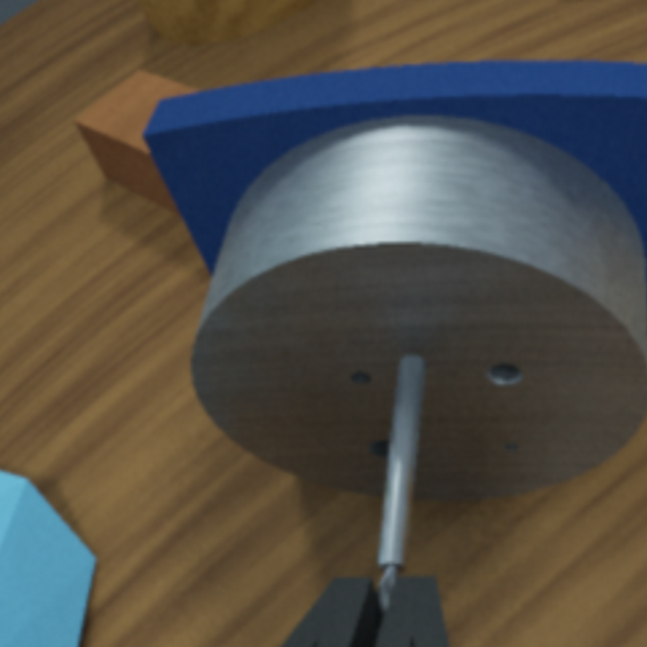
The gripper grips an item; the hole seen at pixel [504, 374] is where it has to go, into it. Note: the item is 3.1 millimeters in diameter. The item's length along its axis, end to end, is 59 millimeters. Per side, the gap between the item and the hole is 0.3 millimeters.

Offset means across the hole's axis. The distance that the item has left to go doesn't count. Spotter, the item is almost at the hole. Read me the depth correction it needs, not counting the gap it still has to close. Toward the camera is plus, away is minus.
-3 mm
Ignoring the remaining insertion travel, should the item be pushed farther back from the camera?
Yes.
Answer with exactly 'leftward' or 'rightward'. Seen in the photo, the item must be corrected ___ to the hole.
rightward
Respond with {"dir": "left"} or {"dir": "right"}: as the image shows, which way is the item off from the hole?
{"dir": "left"}
